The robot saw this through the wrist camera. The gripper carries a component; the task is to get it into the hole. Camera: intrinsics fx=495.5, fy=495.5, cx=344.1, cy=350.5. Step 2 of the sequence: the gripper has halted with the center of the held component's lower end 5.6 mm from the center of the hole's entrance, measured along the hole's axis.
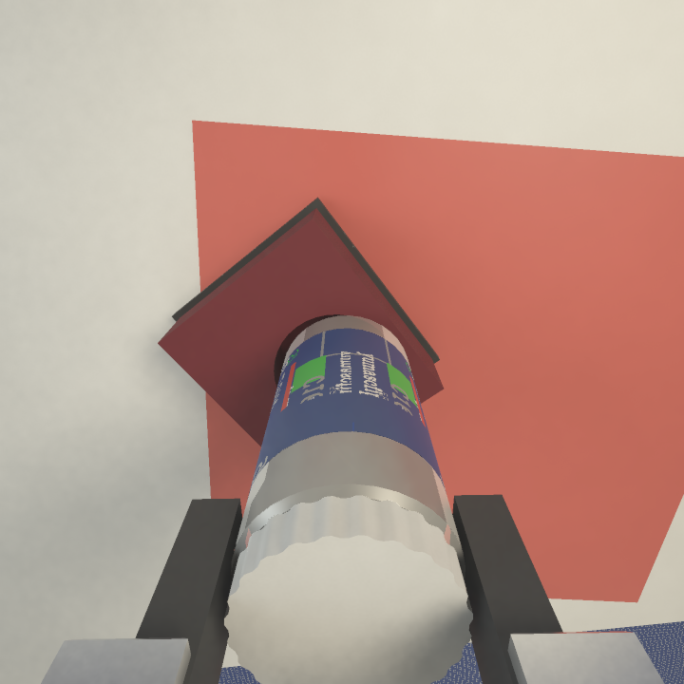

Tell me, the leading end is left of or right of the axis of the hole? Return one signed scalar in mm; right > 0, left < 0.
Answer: 4.7

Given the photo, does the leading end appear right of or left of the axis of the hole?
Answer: Right

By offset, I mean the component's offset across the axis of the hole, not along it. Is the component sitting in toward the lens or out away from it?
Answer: in

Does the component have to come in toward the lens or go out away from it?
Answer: out

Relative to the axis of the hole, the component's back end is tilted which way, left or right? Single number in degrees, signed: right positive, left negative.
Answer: 0

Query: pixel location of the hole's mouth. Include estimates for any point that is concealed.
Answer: (336, 373)

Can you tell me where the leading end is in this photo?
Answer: (346, 373)

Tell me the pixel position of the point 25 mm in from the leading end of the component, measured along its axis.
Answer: (346, 399)

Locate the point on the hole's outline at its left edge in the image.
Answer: (273, 373)

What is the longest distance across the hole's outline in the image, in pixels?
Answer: 124

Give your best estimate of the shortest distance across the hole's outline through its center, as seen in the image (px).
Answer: 111

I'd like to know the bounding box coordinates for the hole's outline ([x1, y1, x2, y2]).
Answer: [274, 314, 398, 426]

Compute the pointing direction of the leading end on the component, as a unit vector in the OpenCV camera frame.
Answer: [0.00, -0.40, 0.92]

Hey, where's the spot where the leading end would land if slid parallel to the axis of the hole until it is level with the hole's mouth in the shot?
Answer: (346, 368)
